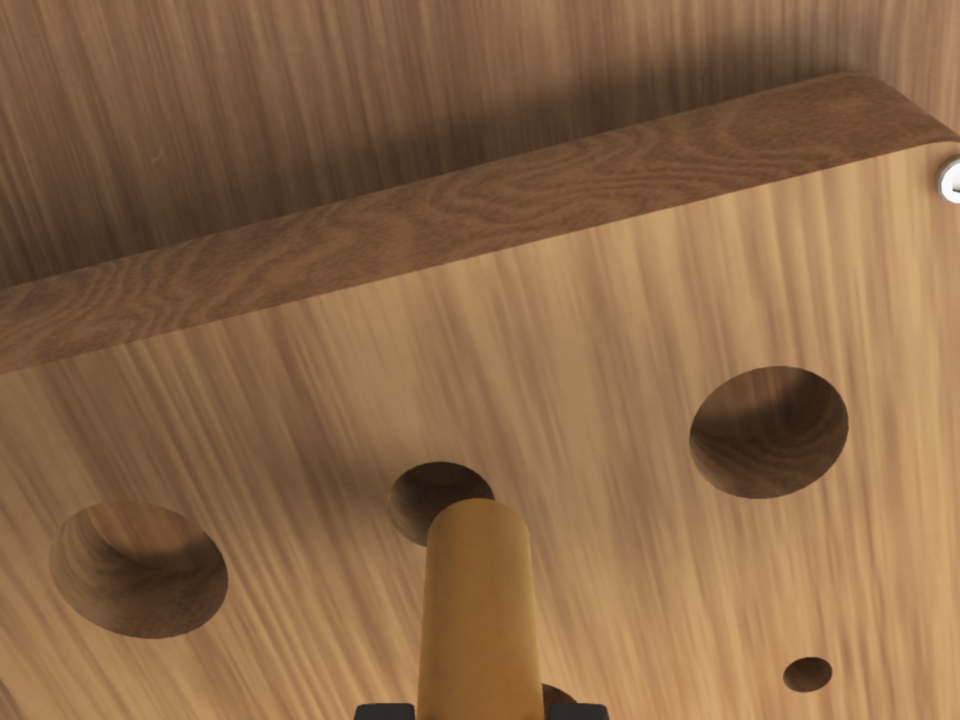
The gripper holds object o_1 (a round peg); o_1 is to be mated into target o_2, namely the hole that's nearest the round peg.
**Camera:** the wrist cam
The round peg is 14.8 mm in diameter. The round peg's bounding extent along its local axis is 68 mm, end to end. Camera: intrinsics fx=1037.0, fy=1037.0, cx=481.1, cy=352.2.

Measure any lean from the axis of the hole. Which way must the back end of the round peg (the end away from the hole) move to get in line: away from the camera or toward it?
Away from the camera
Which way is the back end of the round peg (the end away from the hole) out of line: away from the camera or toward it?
Toward it
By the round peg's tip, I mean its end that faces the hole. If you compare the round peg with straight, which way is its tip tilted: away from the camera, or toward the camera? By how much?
Away from the camera, 2 degrees
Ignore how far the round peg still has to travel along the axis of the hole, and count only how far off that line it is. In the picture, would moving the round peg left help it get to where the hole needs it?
Yes
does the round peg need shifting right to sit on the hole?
no
